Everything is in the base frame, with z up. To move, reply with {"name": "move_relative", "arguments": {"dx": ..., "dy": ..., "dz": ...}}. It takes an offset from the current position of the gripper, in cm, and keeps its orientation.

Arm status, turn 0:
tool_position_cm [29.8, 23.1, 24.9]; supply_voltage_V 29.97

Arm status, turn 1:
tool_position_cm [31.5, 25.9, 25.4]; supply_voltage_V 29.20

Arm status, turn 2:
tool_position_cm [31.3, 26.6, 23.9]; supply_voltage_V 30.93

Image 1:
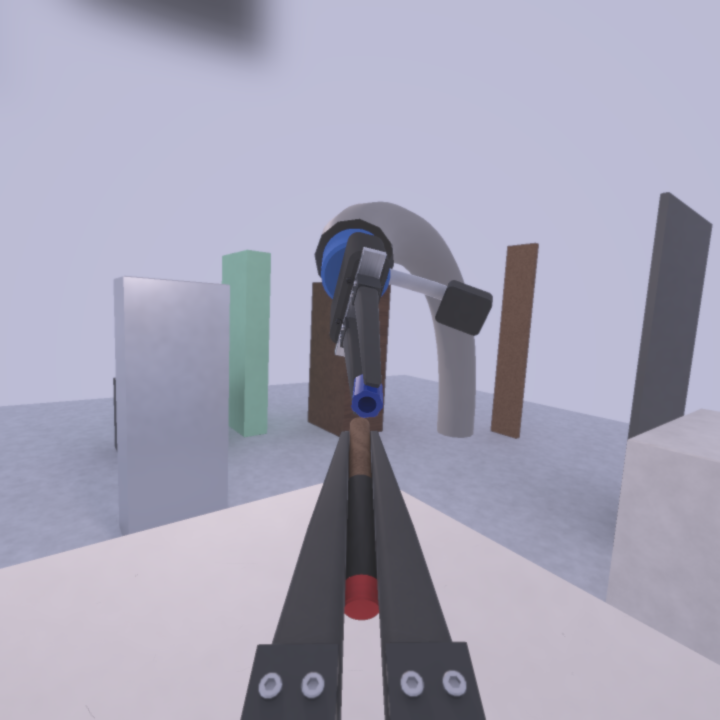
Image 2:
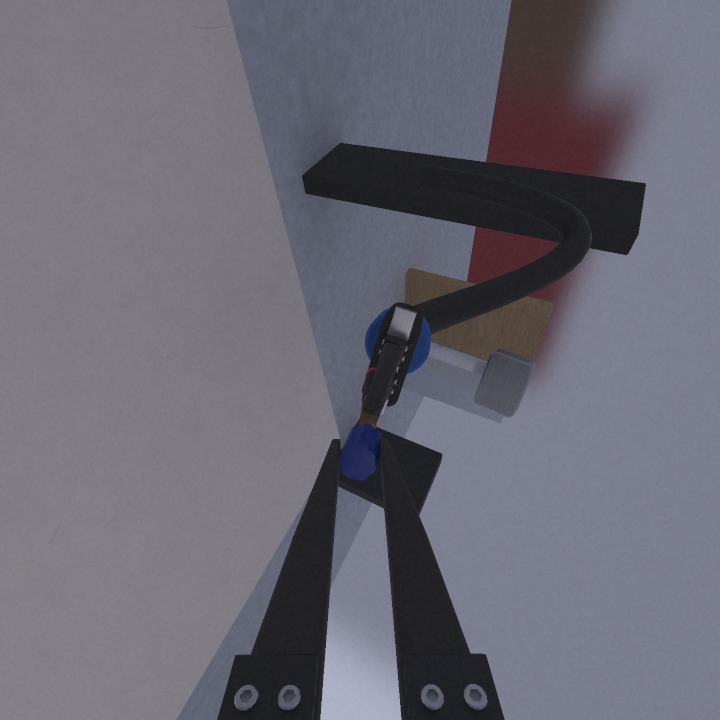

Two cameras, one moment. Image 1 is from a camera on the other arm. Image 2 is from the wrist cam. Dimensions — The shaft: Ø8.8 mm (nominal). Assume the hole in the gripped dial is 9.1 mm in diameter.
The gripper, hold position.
{"name": "move_relative", "arguments": {"dx": 0.0, "dy": 0.0, "dz": 0.0}}
